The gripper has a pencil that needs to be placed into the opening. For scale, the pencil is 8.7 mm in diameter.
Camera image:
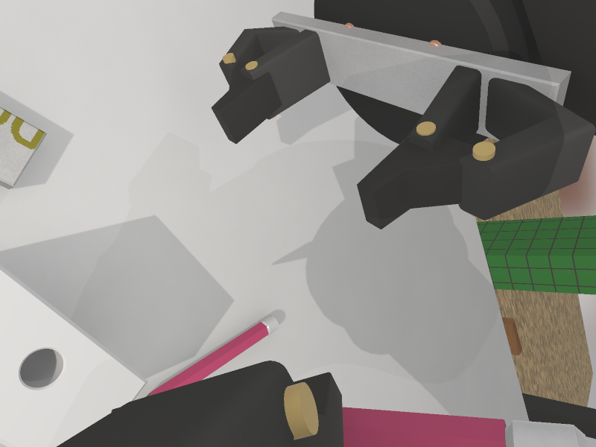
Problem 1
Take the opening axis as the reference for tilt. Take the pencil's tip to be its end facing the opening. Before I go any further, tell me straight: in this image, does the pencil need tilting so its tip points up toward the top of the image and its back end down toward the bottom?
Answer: Yes
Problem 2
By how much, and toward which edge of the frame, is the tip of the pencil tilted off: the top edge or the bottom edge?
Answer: 6° toward the bottom edge
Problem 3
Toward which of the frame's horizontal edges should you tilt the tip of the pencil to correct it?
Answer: Toward the top edge
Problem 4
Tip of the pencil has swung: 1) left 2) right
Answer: 1
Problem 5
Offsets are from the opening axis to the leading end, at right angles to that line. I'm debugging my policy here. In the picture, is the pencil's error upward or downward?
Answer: Downward
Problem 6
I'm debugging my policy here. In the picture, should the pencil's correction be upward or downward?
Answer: Upward
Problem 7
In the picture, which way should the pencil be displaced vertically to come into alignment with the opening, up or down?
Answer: Up
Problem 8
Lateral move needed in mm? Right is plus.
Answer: -6.4 mm
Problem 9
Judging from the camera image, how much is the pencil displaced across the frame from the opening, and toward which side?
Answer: 6.4 mm toward the right
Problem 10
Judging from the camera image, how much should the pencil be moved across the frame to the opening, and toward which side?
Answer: 6.4 mm toward the left
